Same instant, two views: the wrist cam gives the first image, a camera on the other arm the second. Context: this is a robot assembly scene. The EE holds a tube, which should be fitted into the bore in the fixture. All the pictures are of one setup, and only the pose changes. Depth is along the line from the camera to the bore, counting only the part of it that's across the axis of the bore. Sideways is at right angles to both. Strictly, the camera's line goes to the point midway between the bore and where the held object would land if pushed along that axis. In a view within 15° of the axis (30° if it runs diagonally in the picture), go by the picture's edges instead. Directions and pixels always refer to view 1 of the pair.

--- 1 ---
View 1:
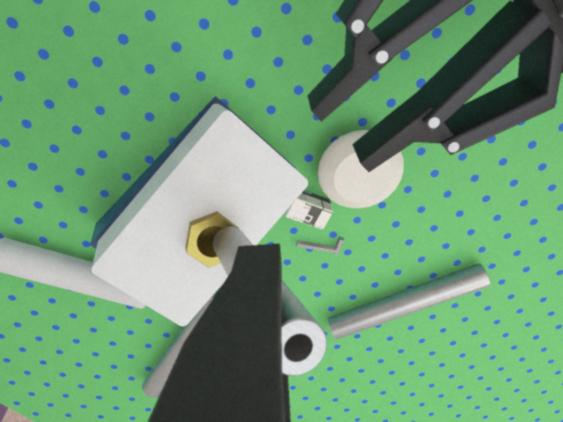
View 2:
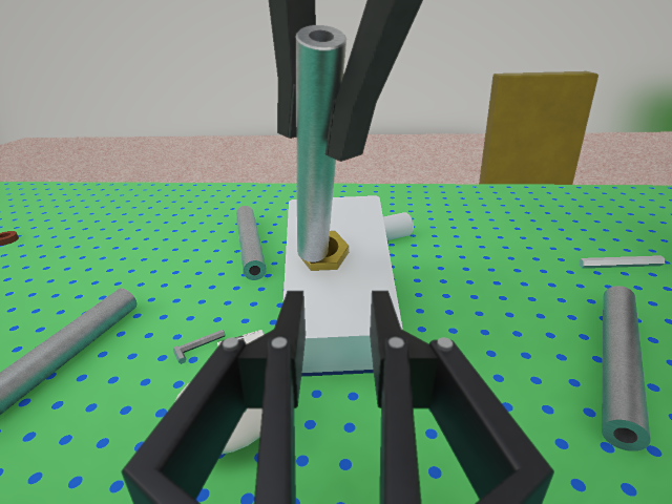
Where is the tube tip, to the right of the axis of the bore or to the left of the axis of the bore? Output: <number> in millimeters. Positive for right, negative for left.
8

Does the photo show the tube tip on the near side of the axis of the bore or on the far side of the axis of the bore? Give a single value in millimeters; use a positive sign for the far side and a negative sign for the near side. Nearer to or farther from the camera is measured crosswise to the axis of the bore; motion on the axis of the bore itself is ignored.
3

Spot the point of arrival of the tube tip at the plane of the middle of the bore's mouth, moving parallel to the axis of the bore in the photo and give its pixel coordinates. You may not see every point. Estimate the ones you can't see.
[228, 240]

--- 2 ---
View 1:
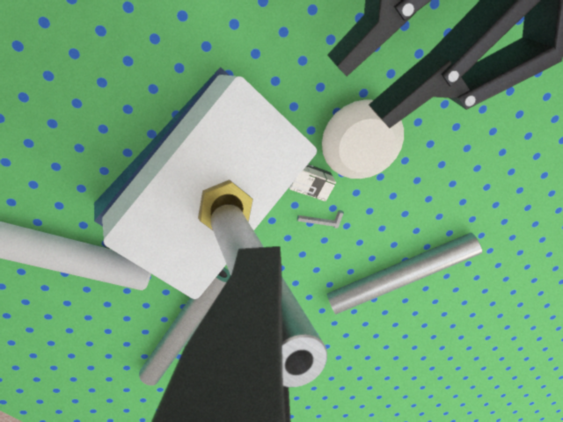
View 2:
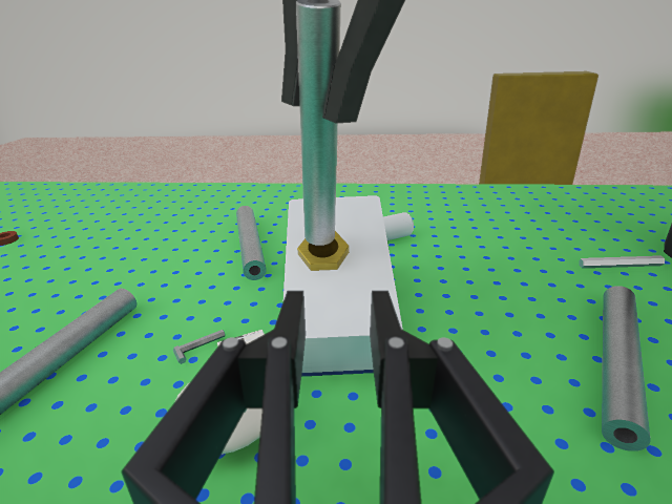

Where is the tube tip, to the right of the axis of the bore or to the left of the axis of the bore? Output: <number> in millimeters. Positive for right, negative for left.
-1

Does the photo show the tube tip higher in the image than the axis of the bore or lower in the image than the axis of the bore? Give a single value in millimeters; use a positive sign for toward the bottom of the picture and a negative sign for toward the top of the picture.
4

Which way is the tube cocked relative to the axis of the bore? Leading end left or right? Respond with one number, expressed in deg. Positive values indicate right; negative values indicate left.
5

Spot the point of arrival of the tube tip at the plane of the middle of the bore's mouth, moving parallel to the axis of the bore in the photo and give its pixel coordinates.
[224, 217]

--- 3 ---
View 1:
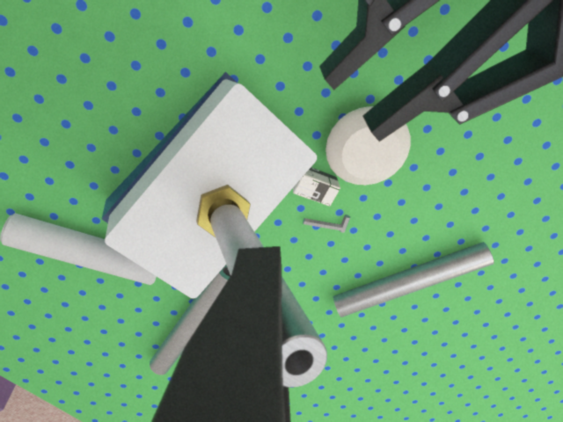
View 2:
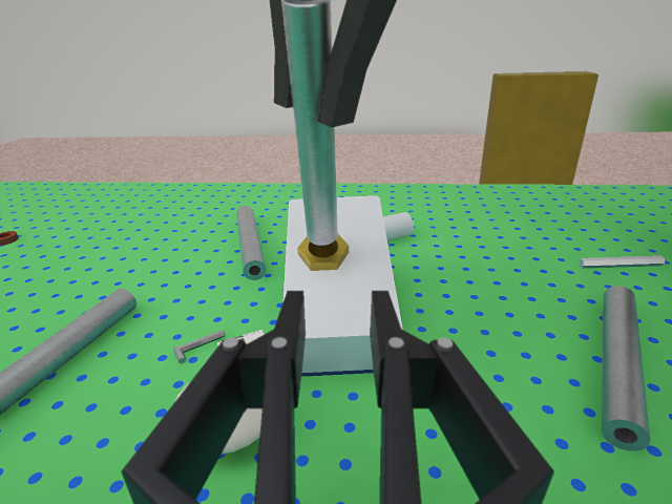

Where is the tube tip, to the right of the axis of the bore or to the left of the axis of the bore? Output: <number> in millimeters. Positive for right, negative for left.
0

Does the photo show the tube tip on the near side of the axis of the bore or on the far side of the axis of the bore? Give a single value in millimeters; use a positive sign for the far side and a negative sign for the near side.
0

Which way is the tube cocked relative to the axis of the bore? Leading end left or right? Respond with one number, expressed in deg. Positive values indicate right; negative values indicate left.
0

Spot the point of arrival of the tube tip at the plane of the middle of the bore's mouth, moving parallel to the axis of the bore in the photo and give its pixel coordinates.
[224, 214]
